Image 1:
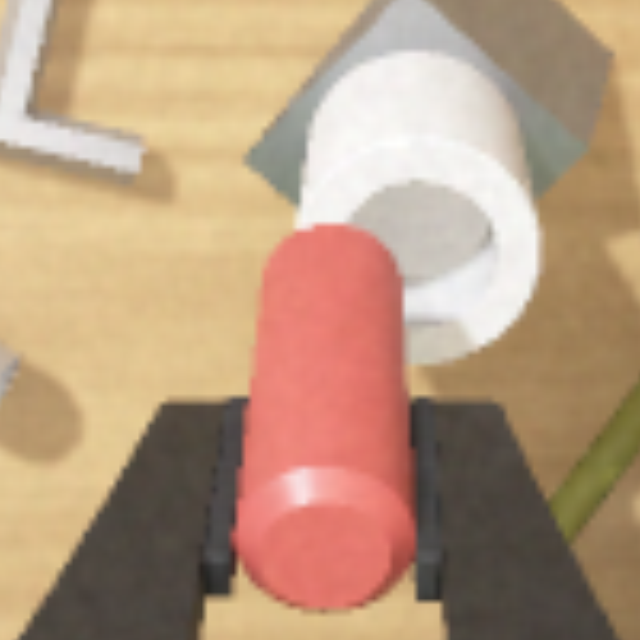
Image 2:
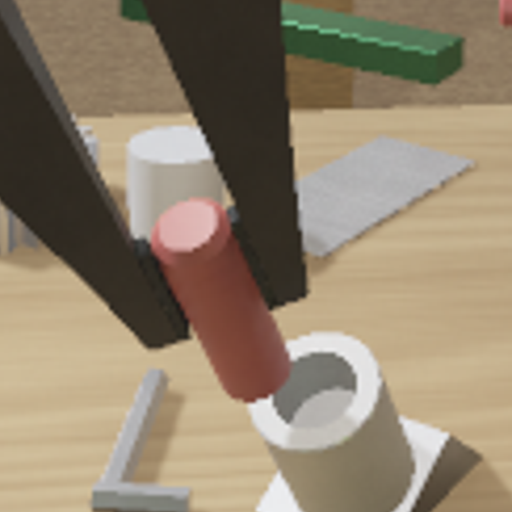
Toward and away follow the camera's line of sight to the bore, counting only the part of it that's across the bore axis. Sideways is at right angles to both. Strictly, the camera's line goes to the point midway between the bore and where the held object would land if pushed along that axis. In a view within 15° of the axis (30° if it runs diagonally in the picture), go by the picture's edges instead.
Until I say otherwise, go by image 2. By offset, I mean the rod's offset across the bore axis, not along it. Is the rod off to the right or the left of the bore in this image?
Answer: The left
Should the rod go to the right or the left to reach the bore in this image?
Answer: The right
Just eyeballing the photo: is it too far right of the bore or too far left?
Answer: It's too far left.
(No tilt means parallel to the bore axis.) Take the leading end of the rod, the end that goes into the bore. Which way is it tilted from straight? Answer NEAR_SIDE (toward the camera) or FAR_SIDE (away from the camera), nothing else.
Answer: FAR_SIDE
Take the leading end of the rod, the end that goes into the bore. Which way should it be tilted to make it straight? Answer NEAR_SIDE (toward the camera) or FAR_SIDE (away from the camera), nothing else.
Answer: NEAR_SIDE
